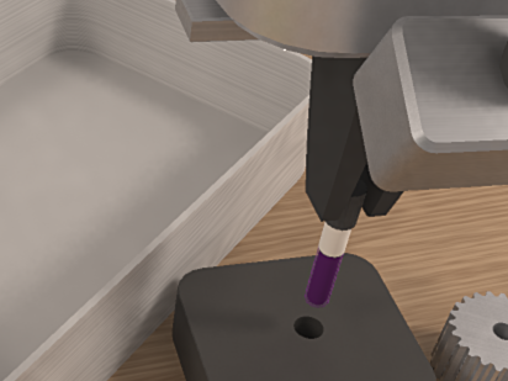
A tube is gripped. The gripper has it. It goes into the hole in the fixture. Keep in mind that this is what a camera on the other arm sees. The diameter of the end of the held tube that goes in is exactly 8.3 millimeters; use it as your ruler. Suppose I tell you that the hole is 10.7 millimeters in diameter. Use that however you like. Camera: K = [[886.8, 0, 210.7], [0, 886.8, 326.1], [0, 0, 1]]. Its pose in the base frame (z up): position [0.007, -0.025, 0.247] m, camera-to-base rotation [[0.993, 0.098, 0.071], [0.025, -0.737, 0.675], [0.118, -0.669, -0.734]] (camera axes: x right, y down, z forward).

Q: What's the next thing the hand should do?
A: It's lined up and straight, so guide it straight in.

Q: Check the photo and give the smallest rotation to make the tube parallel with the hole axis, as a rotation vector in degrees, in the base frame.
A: [0, 0, 0]

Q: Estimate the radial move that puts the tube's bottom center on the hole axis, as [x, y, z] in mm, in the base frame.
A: [0.0, -0.8, 0.0]

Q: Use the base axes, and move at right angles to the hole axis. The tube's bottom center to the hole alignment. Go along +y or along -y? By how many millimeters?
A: -y, 1 mm
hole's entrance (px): [308, 327]
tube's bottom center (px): [316, 299]
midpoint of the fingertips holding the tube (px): [344, 206]
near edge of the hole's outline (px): [305, 338]
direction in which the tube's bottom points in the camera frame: [-0.12, 0.67, 0.73]
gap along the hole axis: 13 mm
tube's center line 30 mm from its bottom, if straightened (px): [335, 233]
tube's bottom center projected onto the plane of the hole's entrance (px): [308, 325]
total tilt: 0.0°
